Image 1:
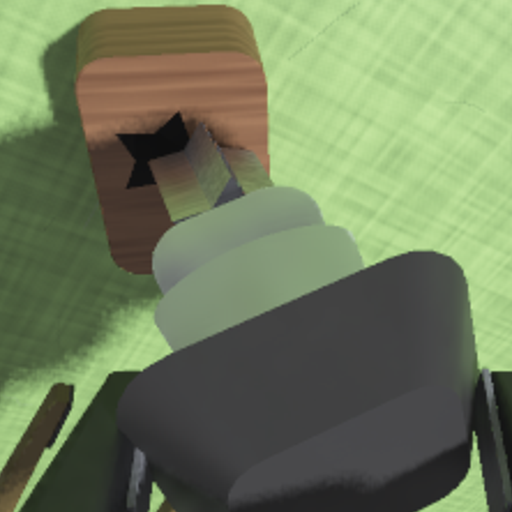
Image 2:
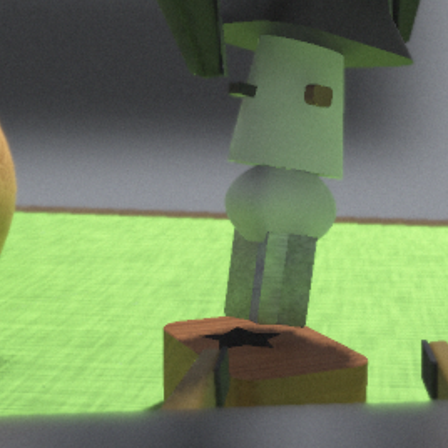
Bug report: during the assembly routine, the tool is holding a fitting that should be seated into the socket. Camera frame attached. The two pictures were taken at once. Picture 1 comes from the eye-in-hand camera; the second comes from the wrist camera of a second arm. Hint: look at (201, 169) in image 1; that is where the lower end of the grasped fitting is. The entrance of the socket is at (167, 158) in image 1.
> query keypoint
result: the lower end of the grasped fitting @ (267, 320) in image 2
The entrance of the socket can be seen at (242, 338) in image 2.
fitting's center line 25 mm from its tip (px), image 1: (234, 234)
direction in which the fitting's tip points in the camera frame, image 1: [-0.39, -0.61, 0.69]
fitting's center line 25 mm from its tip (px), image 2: (279, 225)
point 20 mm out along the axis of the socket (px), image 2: (243, 262)
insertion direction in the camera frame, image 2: [-0.02, 0.97, 0.25]
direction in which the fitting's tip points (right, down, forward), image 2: [-0.13, 0.99, 0.09]
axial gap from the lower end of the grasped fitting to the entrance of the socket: 4 mm
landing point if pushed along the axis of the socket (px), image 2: (266, 336)
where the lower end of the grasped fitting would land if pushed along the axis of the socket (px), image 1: (200, 158)
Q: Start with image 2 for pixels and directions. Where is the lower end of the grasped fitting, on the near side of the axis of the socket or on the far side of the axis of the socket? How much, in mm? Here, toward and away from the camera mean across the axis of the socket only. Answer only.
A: 2 mm to the far side
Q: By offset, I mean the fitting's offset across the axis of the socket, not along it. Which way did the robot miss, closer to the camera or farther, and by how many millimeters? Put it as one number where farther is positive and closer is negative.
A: +2 mm
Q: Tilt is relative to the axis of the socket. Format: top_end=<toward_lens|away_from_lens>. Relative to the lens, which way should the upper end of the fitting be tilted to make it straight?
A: top_end=toward_lens
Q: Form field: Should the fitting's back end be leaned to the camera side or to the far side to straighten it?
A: The back end should be leaned 9° to the camera side.
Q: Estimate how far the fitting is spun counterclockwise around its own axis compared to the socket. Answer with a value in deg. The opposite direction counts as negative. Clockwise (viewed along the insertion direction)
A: 14
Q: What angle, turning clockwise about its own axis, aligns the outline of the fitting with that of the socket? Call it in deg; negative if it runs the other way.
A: 14
